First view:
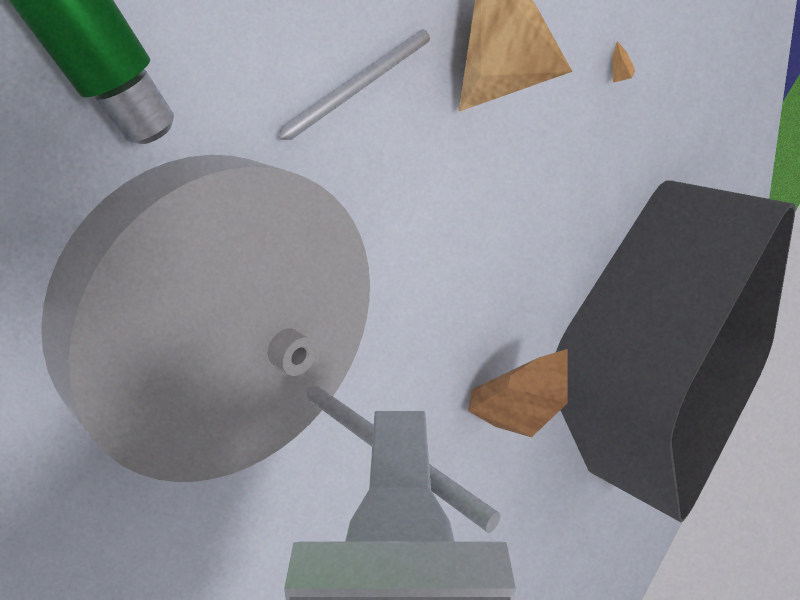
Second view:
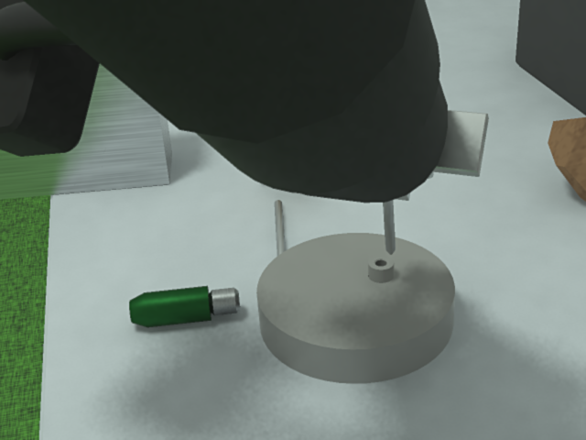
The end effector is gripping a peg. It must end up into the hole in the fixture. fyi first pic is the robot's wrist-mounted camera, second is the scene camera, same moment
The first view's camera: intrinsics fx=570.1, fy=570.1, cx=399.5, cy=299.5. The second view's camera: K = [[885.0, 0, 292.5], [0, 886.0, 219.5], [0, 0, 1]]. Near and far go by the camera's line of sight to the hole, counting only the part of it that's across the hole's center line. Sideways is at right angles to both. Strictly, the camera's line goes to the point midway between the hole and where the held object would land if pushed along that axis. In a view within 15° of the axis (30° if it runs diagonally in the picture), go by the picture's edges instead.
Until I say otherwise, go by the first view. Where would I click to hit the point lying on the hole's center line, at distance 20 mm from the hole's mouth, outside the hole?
(346, 386)
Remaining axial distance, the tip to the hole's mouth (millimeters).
7.8 mm
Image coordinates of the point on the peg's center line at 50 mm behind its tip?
(440, 484)
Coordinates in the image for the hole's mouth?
(300, 356)
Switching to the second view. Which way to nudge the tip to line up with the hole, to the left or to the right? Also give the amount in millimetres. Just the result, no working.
Left, 4.4 mm
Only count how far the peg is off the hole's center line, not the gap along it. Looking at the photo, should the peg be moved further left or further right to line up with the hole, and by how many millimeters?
Further left, 4.4 mm
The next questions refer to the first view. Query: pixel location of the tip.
(308, 389)
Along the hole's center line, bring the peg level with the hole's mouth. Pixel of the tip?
(291, 377)
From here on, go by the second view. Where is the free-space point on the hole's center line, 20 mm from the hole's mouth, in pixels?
(380, 224)
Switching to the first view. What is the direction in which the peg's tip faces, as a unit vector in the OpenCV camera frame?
[-0.68, -0.31, 0.67]
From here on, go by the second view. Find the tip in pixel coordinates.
(390, 253)
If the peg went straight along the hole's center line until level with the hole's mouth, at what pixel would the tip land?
(390, 268)
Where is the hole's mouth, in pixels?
(381, 262)
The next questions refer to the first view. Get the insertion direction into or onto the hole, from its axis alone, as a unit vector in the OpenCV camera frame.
[-0.71, -0.32, 0.62]
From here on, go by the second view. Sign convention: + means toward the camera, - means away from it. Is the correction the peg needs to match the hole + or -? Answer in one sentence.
The correction is -.
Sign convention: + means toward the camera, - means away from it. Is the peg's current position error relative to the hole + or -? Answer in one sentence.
The error is +.
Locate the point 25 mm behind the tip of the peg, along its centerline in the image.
(388, 206)
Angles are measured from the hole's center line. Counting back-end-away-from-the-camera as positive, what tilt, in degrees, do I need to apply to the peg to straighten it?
2 degrees
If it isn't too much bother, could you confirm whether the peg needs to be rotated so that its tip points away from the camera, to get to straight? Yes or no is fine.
No
